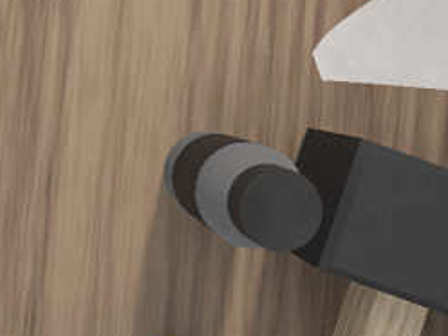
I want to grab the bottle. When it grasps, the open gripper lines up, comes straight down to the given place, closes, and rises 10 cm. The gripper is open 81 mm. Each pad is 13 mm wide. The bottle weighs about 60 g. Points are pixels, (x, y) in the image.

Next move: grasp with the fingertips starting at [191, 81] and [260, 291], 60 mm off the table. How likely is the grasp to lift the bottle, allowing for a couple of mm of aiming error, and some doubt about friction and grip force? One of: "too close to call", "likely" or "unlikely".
too close to call
